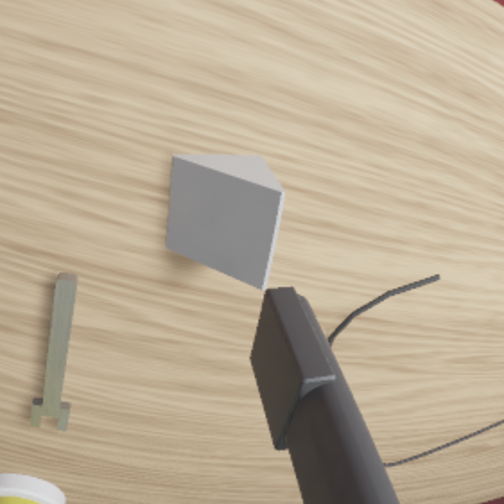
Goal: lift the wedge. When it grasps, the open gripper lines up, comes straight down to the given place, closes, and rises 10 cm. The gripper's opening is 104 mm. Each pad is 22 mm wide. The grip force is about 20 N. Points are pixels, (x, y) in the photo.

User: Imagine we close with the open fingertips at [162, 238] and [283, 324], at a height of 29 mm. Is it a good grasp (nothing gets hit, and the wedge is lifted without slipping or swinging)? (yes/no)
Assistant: no
